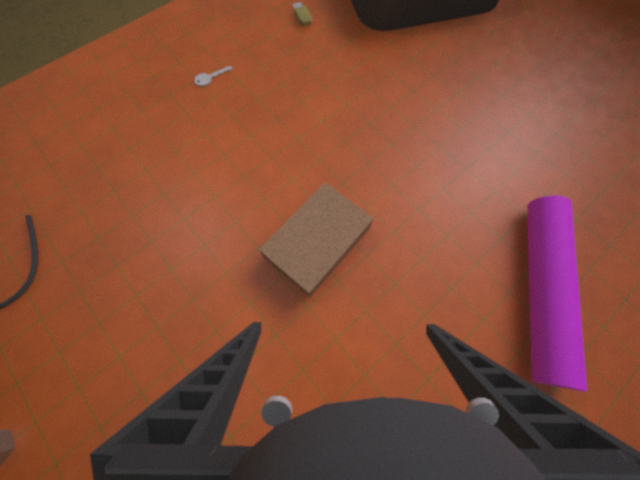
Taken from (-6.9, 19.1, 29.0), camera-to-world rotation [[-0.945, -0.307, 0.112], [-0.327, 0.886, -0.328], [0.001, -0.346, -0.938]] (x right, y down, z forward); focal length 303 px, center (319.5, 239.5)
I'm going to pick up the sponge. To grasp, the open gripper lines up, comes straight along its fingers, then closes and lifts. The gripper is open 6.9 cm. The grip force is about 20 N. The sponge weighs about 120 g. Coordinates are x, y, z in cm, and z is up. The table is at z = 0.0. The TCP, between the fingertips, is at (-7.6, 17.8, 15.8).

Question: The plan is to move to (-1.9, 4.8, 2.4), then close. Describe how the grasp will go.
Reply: It slips out as the fingers close.
